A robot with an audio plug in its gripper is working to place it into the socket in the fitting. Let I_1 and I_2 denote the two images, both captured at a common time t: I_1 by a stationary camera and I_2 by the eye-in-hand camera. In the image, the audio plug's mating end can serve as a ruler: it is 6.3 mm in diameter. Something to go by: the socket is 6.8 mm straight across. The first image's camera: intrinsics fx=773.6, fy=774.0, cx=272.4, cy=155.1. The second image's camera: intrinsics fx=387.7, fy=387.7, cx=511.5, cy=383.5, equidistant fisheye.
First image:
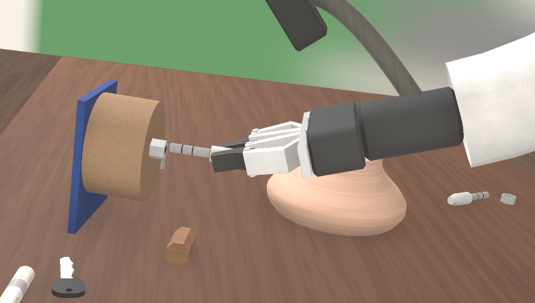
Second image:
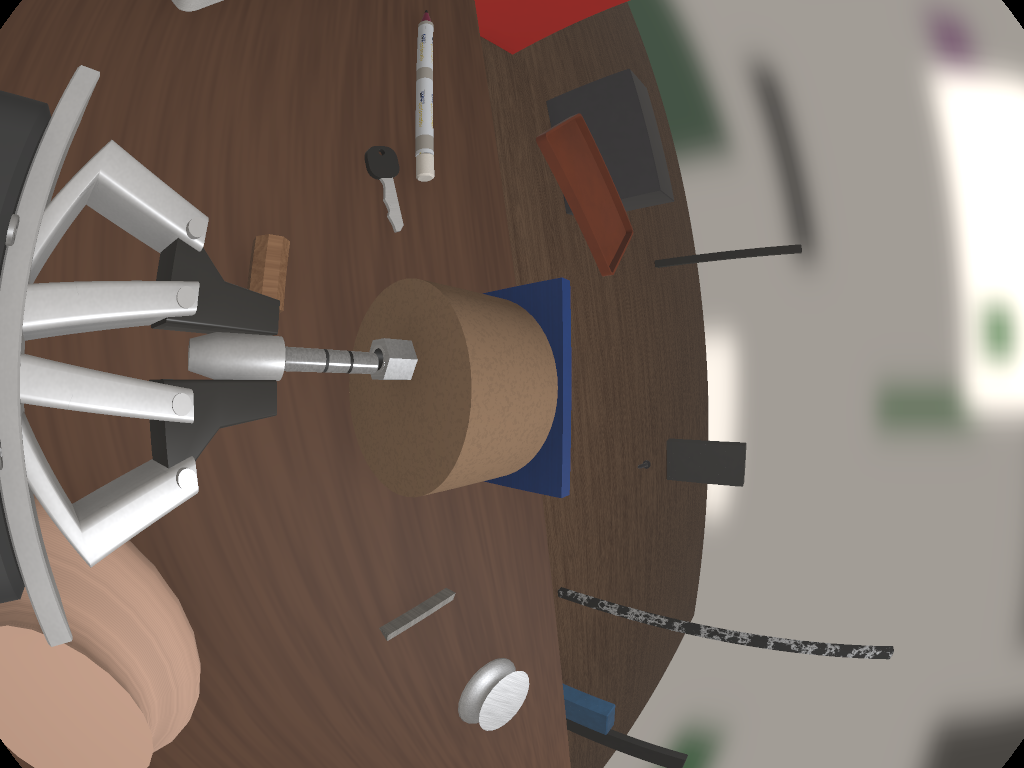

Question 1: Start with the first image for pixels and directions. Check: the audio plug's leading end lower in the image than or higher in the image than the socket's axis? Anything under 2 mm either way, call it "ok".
higher
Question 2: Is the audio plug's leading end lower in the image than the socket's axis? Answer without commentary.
no
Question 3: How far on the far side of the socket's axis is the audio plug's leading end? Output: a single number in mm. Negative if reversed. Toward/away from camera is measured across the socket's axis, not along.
0.7
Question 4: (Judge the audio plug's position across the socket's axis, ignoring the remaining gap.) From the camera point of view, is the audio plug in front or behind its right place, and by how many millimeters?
Behind, 0.7 mm
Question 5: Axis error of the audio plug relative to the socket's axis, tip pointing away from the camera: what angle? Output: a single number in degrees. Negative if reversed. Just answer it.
1
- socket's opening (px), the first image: [165, 150]
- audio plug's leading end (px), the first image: [169, 147]
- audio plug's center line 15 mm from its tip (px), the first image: [190, 150]
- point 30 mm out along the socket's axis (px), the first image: [207, 157]
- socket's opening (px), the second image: [377, 359]
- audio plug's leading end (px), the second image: [375, 363]
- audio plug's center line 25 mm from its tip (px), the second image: [296, 359]
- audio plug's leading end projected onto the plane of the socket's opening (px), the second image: [381, 363]
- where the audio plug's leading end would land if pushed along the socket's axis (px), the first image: [166, 146]
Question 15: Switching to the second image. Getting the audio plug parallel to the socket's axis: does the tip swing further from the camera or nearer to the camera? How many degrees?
1° nearer
